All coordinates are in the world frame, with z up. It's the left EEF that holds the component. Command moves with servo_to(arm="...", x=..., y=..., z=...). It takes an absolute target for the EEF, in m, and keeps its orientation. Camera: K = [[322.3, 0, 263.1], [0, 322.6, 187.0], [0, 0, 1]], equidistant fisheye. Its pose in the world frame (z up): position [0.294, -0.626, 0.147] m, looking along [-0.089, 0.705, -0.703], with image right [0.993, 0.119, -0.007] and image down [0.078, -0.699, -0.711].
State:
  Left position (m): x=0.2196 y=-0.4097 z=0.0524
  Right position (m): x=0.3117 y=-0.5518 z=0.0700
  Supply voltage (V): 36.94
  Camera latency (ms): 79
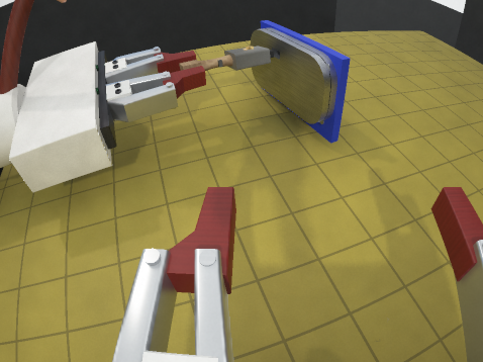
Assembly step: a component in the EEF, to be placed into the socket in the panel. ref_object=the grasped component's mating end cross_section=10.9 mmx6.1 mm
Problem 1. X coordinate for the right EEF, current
0.3117
